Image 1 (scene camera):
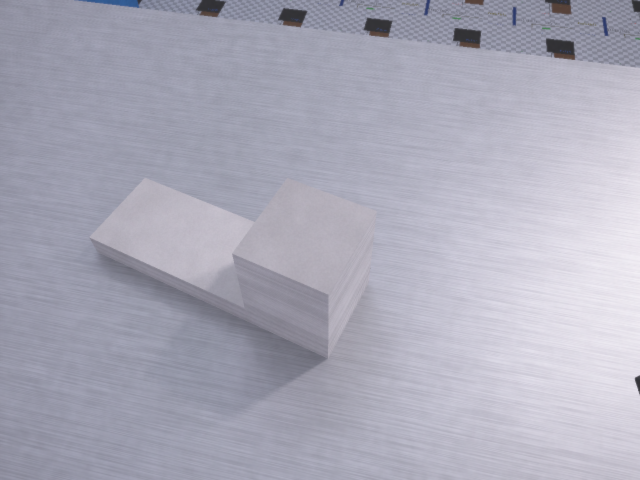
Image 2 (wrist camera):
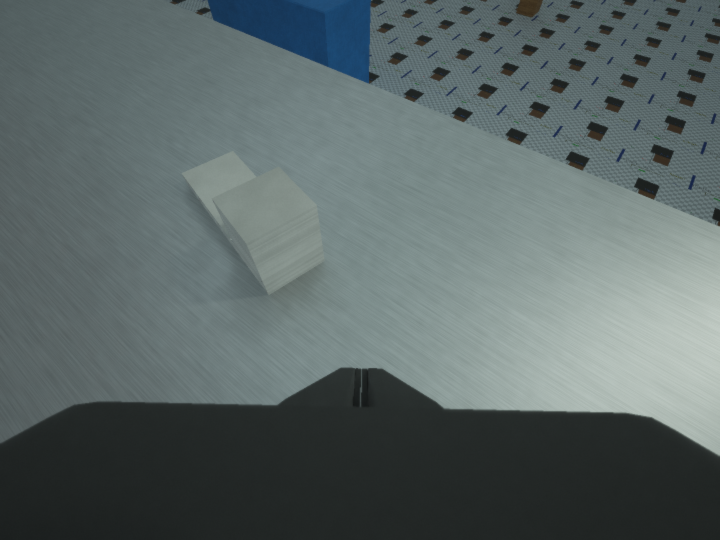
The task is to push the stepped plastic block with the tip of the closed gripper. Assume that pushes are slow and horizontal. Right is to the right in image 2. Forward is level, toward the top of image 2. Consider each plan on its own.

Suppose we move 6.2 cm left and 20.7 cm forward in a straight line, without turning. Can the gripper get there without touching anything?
Yes

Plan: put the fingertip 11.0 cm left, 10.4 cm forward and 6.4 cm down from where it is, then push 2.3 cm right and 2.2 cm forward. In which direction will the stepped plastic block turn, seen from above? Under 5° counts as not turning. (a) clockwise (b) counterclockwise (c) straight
c

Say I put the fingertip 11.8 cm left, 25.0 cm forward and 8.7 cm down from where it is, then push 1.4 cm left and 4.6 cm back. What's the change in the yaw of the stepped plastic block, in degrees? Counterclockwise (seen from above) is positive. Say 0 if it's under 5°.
14

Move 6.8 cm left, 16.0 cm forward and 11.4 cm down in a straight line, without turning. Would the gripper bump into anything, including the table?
Yes.

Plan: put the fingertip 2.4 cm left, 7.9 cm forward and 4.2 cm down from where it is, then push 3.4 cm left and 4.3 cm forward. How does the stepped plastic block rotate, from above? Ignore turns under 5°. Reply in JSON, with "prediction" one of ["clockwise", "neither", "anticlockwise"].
{"prediction": "neither"}

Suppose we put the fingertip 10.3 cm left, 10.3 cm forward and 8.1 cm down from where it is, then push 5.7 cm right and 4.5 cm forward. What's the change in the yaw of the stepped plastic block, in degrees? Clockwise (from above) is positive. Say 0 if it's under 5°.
-36

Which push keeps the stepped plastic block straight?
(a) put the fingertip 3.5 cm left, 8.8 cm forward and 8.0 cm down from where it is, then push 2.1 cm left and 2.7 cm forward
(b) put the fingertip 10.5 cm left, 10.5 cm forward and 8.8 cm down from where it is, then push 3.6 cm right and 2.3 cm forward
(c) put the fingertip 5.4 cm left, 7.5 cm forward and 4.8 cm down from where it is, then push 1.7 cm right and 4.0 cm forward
(a)

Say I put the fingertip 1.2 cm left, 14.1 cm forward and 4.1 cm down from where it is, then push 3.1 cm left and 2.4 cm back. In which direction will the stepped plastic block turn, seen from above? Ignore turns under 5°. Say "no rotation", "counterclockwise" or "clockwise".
clockwise

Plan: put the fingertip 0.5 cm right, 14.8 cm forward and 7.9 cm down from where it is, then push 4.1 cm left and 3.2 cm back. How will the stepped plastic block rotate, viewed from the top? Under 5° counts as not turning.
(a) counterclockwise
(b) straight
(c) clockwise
c

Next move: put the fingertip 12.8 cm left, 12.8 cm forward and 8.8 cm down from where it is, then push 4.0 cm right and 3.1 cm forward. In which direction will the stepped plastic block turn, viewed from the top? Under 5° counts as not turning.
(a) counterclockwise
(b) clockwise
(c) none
b

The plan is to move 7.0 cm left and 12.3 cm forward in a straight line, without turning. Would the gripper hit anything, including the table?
No

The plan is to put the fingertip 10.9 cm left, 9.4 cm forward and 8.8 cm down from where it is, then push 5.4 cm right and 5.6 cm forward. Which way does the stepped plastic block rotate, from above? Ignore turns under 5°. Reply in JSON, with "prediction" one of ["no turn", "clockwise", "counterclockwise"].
{"prediction": "counterclockwise"}

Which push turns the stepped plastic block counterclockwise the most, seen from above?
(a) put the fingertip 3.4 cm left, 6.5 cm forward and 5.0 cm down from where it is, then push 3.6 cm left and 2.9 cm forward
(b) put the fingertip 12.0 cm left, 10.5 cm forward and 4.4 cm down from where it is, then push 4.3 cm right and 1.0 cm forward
(b)
